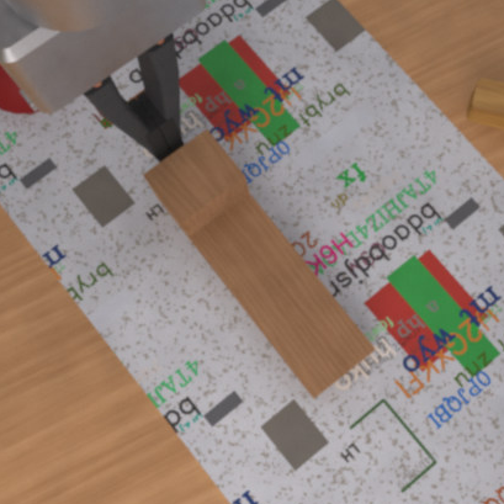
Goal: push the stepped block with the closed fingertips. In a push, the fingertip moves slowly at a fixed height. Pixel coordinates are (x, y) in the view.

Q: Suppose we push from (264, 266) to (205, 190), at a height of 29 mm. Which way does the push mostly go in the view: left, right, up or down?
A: up

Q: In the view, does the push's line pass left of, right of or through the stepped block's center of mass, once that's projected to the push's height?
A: Through it

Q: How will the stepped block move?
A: It slides along with almost no turn.
